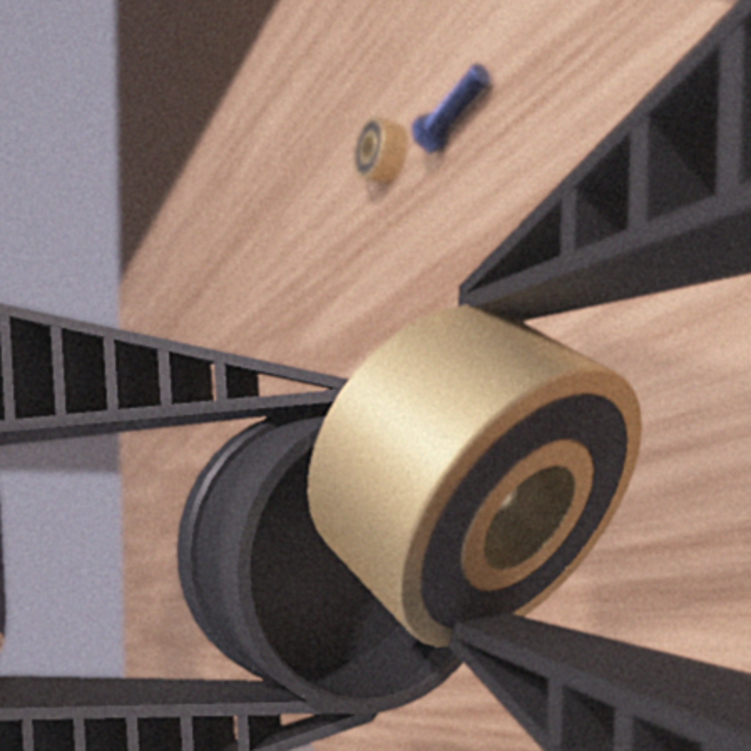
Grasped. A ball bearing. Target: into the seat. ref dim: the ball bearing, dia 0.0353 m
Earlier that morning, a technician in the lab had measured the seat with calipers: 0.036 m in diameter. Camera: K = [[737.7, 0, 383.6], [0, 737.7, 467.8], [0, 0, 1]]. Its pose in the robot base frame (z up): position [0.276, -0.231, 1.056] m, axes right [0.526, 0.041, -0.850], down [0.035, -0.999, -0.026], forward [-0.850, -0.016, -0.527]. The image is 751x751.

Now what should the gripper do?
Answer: Swing the ball bearing's rear end 28.1° toward the top of the picture and 16.3° to the near side, pivoting on its leading end. Move the ball bearing 16 mm toward the bottom of the picture. Then slide it straight in.

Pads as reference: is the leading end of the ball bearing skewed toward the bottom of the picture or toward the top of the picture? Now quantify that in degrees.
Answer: 29.4° up

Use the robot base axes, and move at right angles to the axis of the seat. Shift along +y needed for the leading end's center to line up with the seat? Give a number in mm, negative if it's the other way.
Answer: -16

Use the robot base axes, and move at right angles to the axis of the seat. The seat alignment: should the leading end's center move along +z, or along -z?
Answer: +z

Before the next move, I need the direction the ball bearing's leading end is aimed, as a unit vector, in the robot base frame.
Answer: [-0.87, 0.47, 0.17]

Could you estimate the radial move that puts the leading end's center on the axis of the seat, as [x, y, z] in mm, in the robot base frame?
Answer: [0.3, -15.6, 1.0]
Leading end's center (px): [432, 443]
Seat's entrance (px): [383, 562]
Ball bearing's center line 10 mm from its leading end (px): [487, 485]
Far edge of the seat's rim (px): [491, 568]
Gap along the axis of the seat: 10 mm
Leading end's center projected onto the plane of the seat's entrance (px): [393, 444]
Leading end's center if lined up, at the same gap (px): [422, 571]
